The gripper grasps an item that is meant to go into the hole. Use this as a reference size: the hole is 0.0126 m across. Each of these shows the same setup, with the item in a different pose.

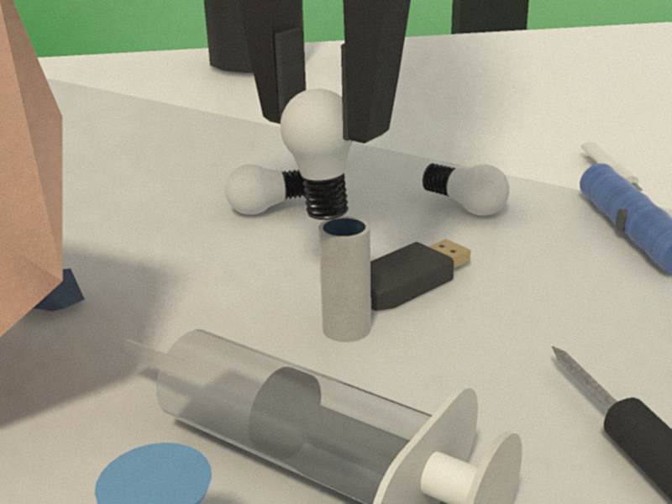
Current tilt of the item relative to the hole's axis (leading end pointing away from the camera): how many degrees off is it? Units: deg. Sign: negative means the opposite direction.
-1
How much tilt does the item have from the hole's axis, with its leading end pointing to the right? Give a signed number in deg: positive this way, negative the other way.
4
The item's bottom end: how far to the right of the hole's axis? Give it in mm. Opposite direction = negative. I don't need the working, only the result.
-5
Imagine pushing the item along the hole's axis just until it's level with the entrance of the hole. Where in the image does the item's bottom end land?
(328, 236)
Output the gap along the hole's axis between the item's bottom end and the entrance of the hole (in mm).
8

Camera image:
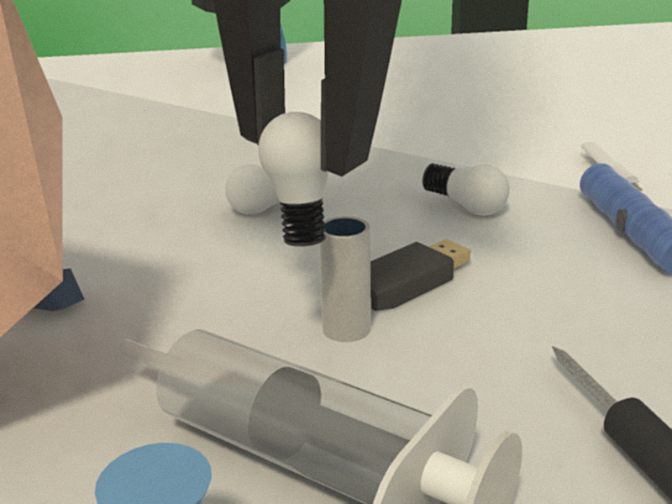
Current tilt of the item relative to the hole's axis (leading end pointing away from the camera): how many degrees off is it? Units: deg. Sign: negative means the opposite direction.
-9
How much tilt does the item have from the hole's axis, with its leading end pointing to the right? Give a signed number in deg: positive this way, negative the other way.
3
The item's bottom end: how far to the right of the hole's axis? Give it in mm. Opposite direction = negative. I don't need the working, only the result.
-11
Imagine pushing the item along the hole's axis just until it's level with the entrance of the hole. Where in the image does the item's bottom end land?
(305, 252)
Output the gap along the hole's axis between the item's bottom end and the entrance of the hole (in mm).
4

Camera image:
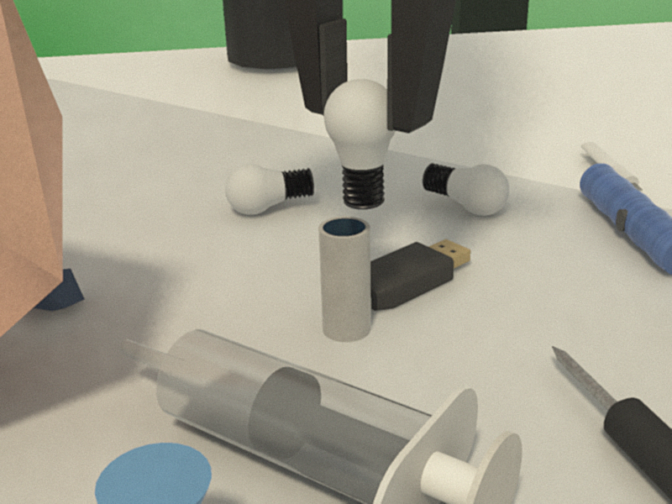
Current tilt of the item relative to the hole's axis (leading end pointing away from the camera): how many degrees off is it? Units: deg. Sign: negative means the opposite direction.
-1
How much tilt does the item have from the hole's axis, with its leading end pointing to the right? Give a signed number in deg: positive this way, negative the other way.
1
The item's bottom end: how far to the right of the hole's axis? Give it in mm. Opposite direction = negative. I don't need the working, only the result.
6
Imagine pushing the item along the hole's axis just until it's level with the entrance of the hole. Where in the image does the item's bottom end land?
(364, 230)
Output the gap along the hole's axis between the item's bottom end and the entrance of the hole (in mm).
9

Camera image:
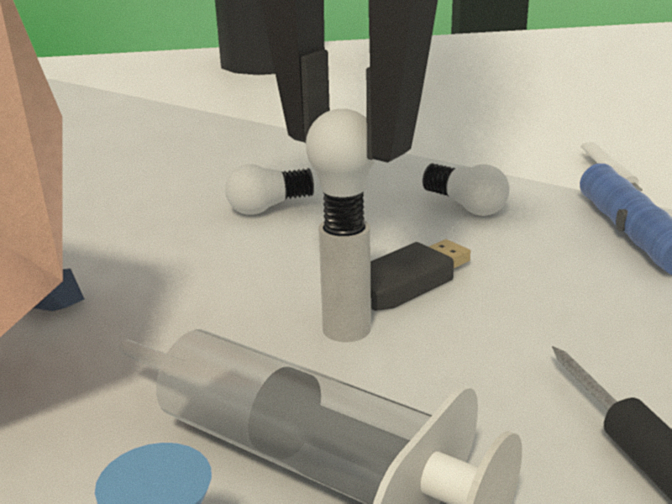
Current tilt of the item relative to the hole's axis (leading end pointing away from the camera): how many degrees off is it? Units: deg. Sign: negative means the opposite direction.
0
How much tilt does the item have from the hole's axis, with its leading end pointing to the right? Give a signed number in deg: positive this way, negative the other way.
0
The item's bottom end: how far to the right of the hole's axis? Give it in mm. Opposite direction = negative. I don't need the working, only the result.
0
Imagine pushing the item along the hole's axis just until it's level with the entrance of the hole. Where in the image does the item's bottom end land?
(344, 227)
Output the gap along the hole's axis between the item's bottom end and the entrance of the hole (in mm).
0

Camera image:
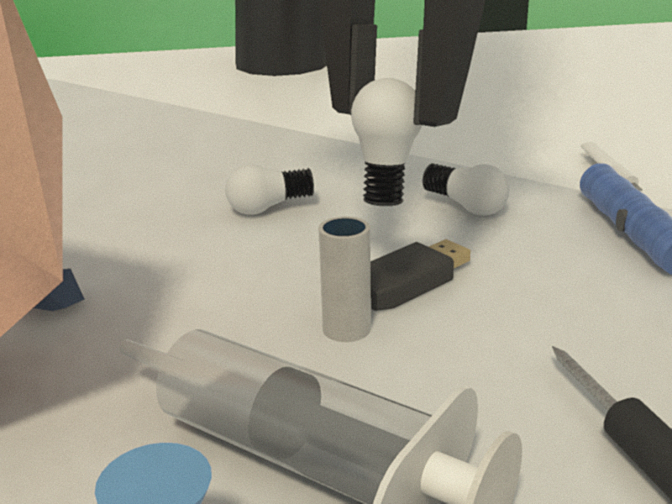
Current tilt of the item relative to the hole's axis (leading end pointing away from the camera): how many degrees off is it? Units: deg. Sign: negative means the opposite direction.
-9
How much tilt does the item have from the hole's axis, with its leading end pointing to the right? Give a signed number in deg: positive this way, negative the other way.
-3
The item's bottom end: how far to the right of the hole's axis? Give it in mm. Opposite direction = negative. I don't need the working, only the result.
11
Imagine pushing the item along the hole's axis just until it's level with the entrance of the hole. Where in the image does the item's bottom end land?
(383, 224)
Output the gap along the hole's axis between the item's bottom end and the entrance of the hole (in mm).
7

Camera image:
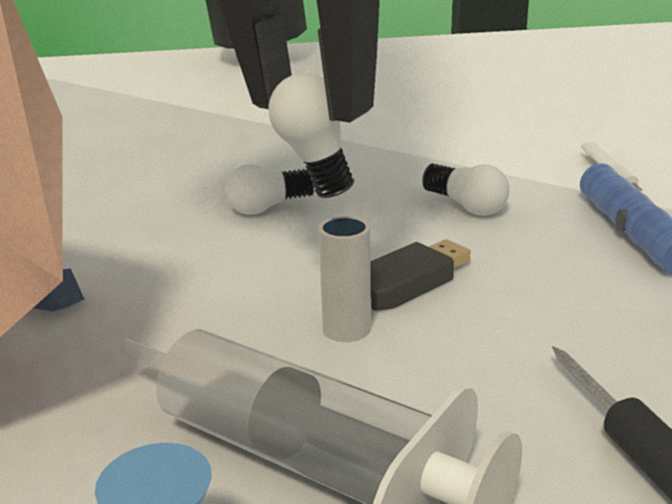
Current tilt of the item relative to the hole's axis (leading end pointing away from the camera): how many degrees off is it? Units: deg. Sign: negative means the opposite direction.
0
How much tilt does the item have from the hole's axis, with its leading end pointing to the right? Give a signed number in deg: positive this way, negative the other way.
18
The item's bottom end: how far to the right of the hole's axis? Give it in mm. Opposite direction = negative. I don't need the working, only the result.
-2
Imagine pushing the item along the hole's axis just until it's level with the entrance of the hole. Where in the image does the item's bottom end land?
(336, 221)
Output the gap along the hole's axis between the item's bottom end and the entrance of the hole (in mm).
11

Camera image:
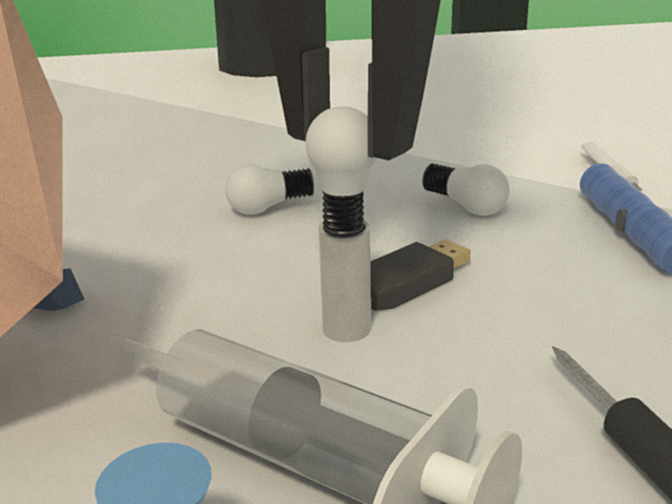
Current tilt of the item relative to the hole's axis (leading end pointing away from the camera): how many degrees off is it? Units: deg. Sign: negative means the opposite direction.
-2
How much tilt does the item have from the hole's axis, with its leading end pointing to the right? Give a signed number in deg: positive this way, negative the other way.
-1
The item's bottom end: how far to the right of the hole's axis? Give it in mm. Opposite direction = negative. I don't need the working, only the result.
0
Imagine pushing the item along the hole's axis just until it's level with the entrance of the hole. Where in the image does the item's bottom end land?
(343, 233)
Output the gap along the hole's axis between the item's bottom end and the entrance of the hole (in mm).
2

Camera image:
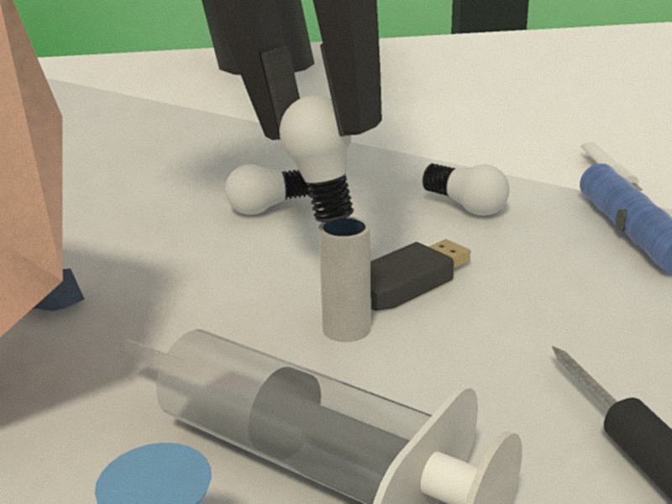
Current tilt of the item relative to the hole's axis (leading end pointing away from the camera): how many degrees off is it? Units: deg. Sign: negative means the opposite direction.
-9
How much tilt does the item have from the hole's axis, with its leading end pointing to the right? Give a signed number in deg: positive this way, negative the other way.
11
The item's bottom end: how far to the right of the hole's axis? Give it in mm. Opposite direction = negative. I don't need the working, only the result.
-3
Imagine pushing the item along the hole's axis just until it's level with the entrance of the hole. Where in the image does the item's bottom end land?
(334, 227)
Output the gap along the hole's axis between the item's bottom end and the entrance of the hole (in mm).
4
